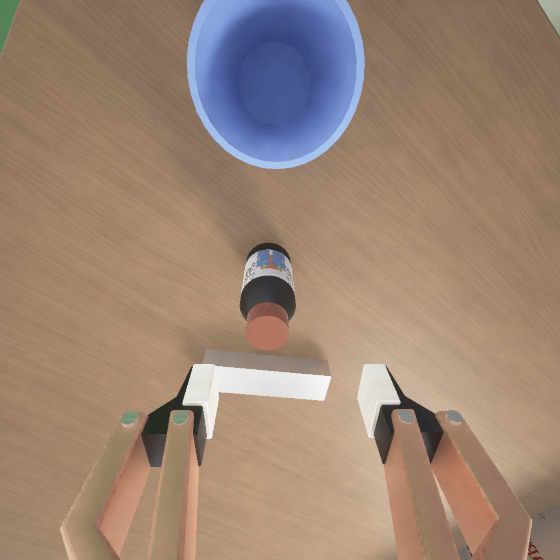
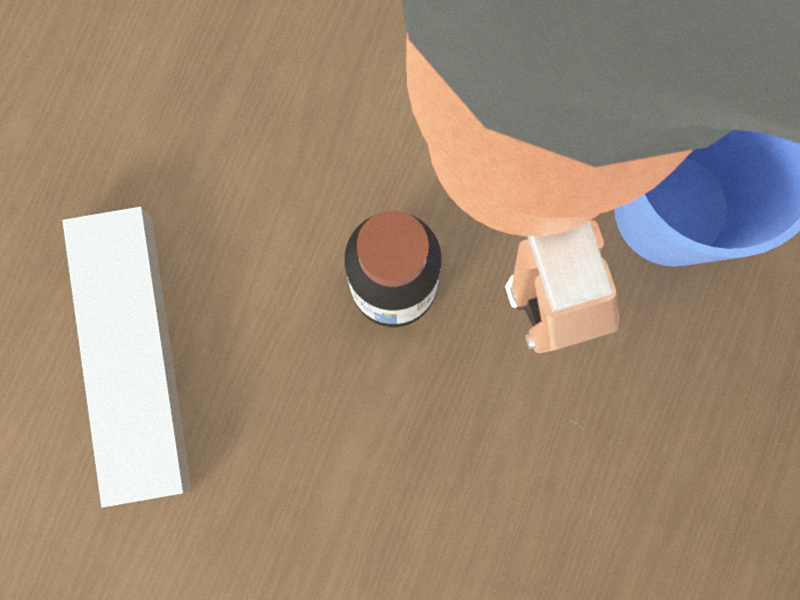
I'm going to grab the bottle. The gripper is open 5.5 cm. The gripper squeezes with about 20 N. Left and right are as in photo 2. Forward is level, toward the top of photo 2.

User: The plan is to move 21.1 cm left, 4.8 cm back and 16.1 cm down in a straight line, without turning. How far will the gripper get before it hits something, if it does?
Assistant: All the way
